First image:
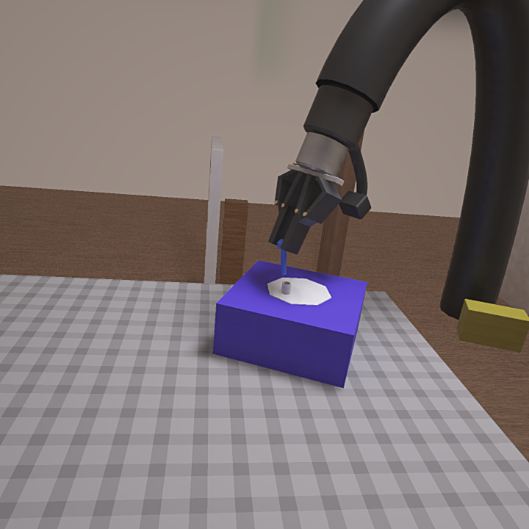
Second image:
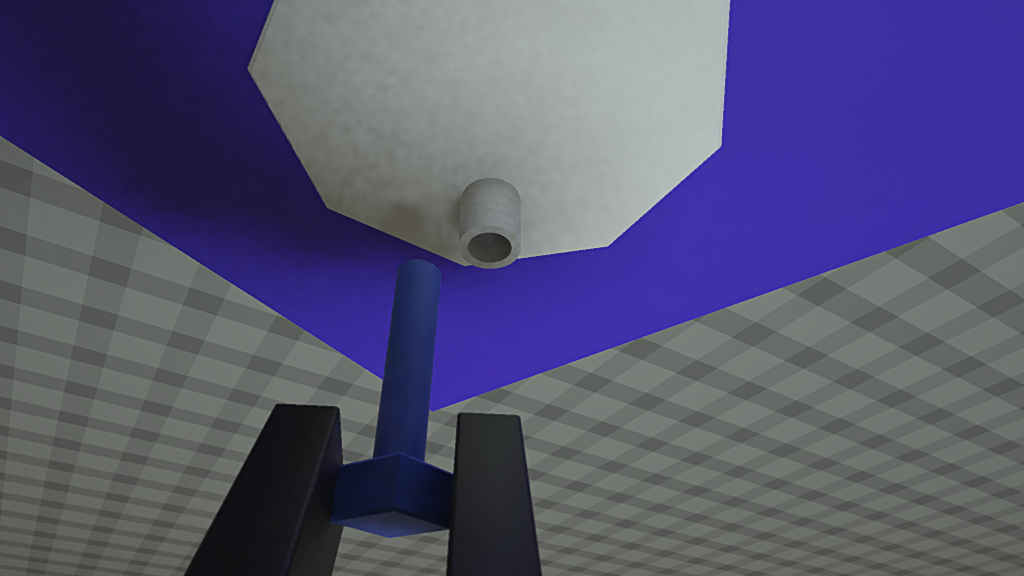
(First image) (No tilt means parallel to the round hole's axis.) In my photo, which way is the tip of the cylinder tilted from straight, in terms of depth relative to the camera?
Away from the camera
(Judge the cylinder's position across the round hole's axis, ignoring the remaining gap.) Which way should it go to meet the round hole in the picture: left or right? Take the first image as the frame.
Right
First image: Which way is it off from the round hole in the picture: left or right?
Left
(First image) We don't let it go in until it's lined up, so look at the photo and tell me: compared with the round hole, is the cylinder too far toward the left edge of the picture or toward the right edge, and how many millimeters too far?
Toward the left edge, 5.8 mm
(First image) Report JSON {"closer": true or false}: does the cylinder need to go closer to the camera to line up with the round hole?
{"closer": true}
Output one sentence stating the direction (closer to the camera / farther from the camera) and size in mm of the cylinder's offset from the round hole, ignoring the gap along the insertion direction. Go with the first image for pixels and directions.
The cylinder is 10.8 mm farther from the camera.
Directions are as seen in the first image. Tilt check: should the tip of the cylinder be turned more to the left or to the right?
left
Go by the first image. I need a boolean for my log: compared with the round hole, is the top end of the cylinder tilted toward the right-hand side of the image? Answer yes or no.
no
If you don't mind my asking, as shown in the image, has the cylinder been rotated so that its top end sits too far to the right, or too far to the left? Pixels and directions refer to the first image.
Its top end sits 6° too far to the left.
